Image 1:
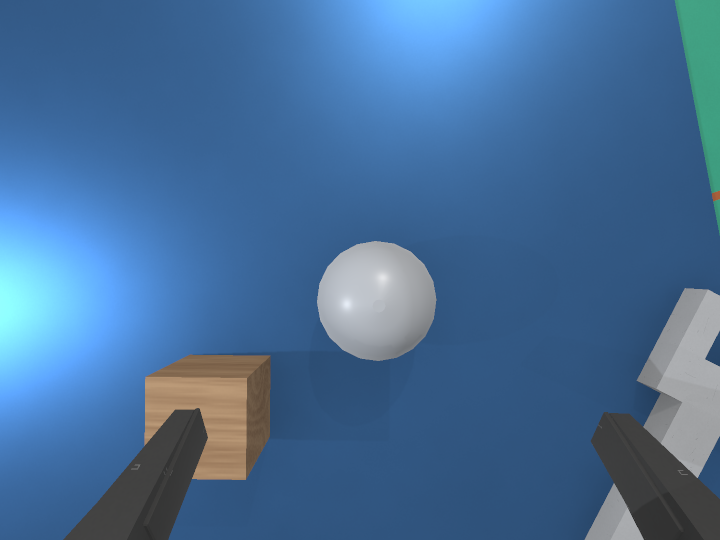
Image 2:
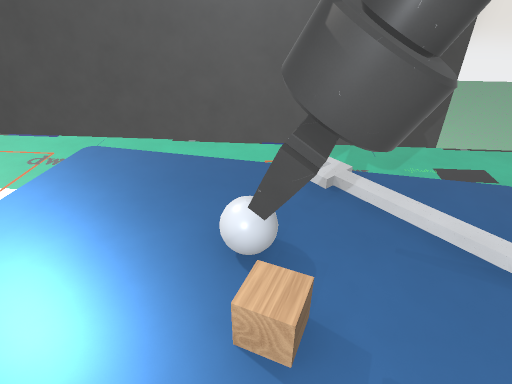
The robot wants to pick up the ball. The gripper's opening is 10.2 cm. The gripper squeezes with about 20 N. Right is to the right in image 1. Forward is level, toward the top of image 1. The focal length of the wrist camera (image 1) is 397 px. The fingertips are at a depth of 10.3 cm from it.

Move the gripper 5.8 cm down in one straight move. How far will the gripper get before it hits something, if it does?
About 3.7 cm
